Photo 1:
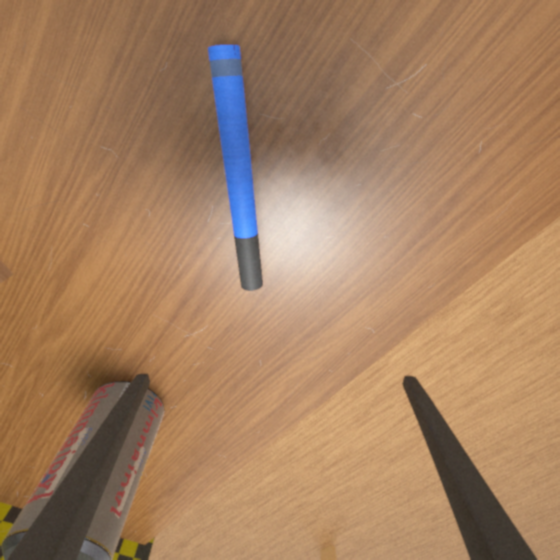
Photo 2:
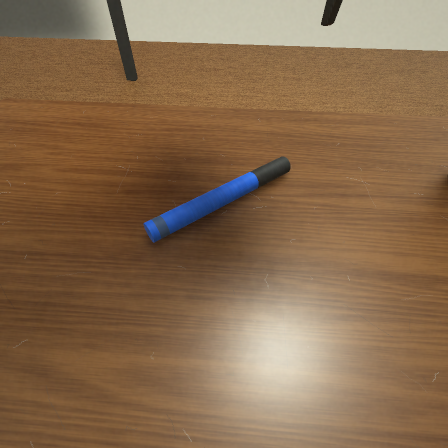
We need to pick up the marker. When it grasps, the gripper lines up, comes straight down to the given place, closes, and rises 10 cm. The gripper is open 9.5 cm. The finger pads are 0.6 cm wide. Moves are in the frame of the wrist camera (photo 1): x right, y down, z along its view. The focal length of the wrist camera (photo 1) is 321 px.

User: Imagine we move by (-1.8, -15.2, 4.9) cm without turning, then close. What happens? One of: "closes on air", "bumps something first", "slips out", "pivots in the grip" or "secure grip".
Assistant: secure grip

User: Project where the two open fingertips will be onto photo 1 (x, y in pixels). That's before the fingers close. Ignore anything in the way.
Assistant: (154, 60) and (334, 63)
